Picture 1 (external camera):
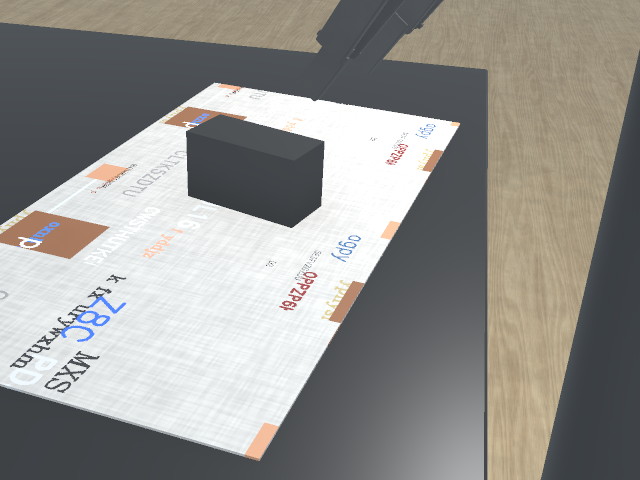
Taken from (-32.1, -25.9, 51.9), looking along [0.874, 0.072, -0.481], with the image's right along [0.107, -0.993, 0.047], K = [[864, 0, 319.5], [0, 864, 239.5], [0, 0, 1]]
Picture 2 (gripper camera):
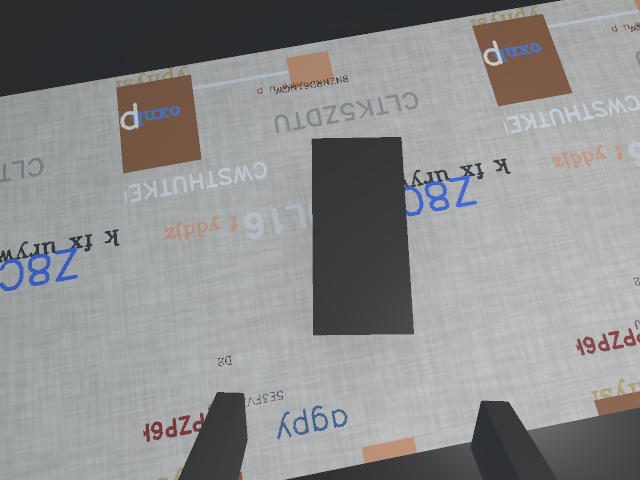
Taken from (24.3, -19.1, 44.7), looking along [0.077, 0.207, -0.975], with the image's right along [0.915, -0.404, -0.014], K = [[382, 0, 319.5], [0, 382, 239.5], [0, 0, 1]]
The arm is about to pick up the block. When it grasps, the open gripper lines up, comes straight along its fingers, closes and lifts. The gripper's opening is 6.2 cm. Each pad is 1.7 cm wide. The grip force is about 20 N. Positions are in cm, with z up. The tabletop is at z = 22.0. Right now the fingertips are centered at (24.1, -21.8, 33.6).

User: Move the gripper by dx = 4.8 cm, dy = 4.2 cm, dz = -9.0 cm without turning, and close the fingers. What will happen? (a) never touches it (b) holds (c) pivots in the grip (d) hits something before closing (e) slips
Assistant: d
